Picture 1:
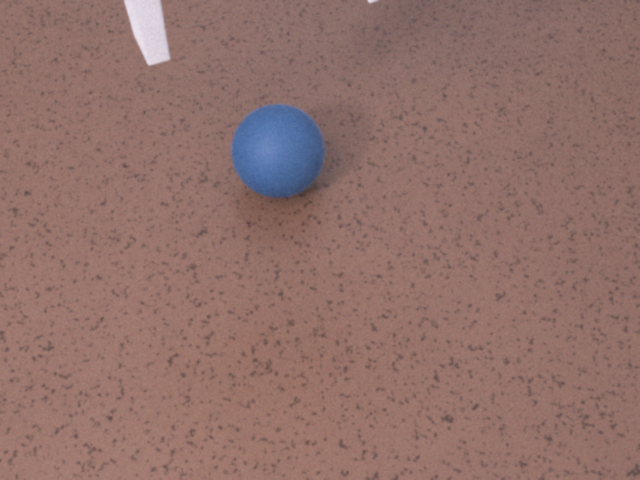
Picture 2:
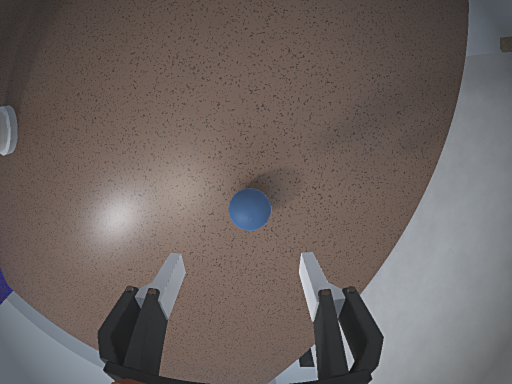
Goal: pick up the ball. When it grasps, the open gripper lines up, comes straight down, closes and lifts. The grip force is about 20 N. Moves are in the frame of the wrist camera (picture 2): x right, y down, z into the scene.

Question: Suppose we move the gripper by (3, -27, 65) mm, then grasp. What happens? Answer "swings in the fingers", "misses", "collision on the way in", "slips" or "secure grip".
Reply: slips

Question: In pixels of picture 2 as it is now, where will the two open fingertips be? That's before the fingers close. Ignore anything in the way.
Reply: (206, 216) and (290, 214)

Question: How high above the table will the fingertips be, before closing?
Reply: 37 mm

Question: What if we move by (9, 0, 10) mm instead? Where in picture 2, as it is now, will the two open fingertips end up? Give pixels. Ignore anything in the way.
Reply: (198, 260) and (308, 258)

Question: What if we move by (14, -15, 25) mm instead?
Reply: (208, 237) and (310, 234)
